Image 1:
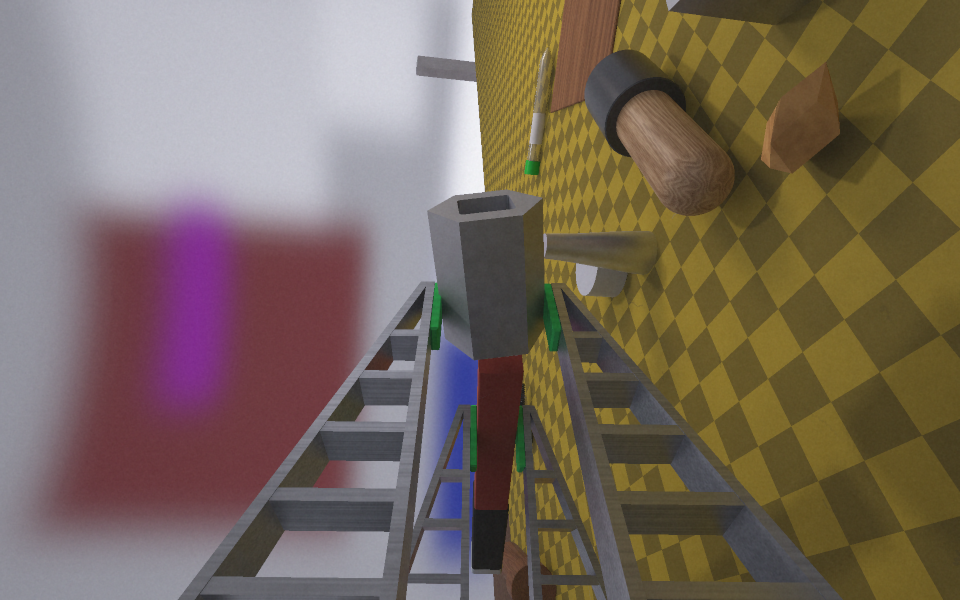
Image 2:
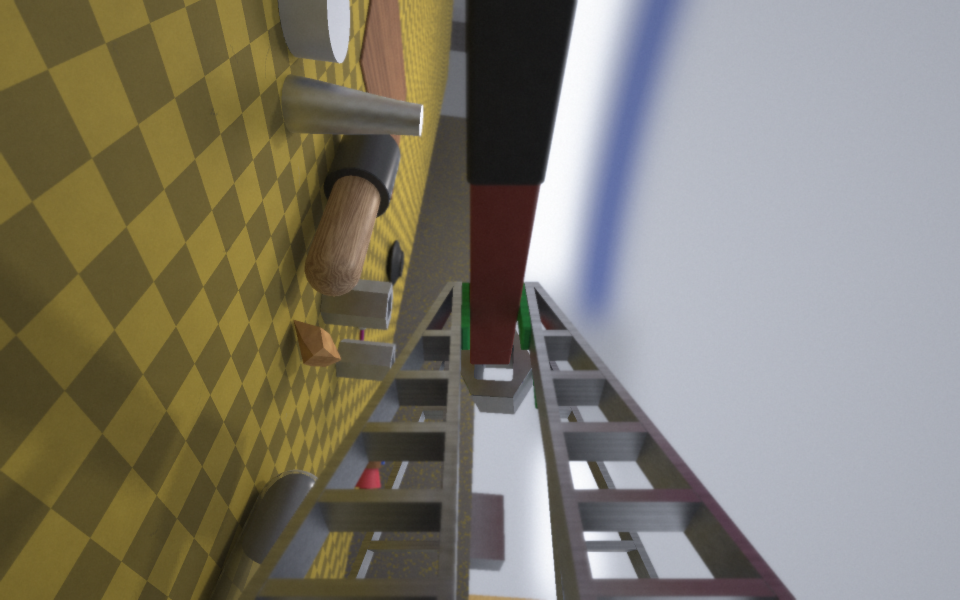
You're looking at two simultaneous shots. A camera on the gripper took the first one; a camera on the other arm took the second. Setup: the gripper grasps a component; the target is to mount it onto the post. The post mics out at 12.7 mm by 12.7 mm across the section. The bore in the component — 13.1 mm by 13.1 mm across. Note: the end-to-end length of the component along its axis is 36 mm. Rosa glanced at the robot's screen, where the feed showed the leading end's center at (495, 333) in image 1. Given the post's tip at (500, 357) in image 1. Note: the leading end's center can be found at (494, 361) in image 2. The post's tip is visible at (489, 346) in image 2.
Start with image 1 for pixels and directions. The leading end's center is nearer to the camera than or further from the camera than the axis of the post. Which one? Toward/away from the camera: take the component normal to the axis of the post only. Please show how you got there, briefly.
Image 1: leading end at (495, 333), post at (500, 357)
Image 2: leading end at (494, 361), post at (489, 346)
Let g be the gap along the axis, d the offset away from image 1's camera, and s the offset to the right in image 1
s ≈ -1.9 mm
In image 1 it looks 6.5 mm out along the axis: 0.72 g + 0.7 d + 0.01 s = 6.5
In image 2 it looks 4.9 mm out along the axis: 0.46 g - 0.88 d + 0.16 s = 4.9
Solving: g = 9.8 mm, d = -0.8 mm
Answer: Nearer
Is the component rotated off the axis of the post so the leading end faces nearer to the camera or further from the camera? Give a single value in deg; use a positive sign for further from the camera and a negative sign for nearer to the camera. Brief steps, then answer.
If it were straight, the component would be seen about 49° from end-on
It's seen about 59° from end-on
Its back end leans 59 - 49 = 10° further from the camera, so its leading end points nearer to the camera
Answer: -10
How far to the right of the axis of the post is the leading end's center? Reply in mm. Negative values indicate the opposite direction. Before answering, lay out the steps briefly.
Leading end at (495, 333), post at (500, 357)
Gap along the axis ≈ 9.8 mm
Pushed straight on, it lands at (493, 358)
Its miss has a component of 6.5 px to the left
Scale that way ≈ 3.45 px/mm
Offset = 6.5 / 3.45 = 1.9 mm
Answer: -1.9
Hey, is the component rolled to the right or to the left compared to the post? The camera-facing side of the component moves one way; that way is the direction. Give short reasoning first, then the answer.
Across its leading end, its midline runs from (448, 338) to (542, 327)
Matched to the post, that would run from (448, 336) to (542, 329)
So it's rolled about 5° to the right
Answer: Right
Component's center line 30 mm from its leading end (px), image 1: (487, 229)
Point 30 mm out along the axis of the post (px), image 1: (506, 271)
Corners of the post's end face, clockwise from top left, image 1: (478, 342), (520, 342), (524, 373), (478, 373)
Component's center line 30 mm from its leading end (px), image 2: (498, 380)
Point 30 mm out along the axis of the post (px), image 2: (486, 382)
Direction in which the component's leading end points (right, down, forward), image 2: [-0.10, -0.37, -0.92]
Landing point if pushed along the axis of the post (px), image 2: (495, 348)
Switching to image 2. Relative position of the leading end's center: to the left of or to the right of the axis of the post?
Right
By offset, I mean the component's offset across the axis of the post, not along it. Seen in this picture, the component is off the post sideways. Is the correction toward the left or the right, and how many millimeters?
Toward the left, 2.0 mm
